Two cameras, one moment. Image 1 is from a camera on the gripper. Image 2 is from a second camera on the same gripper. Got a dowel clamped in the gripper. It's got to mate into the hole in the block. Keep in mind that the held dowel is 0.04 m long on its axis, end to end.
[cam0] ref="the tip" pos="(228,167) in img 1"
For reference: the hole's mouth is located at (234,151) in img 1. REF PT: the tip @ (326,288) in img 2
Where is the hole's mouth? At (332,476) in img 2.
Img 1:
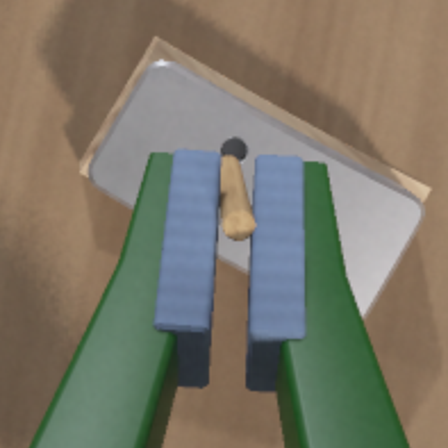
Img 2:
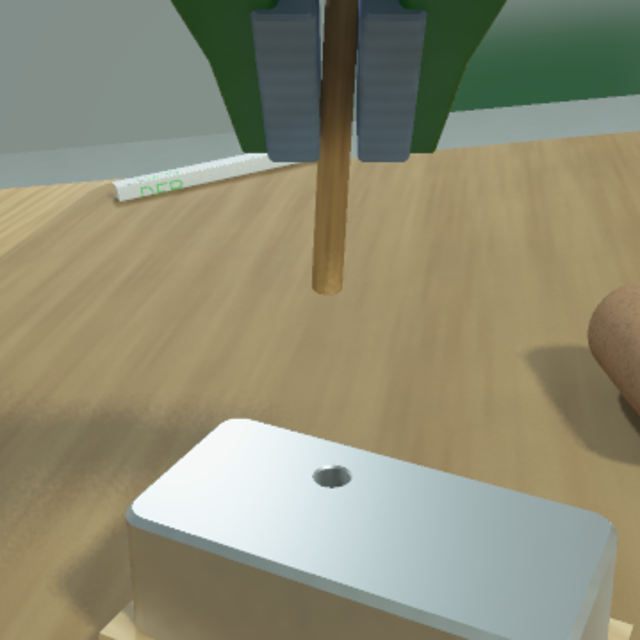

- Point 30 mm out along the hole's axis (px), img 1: (231,166)
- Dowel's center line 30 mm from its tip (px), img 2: (338,74)
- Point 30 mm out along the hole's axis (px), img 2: (330,287)
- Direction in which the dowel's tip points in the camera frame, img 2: [-0.05, 0.91, 0.41]
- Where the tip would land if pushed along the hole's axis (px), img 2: (328,477)
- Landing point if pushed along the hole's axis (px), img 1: (231,151)
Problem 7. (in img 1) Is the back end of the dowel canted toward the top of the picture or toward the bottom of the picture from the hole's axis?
Down
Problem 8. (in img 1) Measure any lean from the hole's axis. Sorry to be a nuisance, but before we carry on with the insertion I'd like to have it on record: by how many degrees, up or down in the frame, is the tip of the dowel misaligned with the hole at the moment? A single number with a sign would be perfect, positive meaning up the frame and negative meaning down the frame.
+5°
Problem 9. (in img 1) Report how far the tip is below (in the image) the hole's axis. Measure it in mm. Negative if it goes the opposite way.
0.2
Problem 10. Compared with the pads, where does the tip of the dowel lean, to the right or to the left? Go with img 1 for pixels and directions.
Left
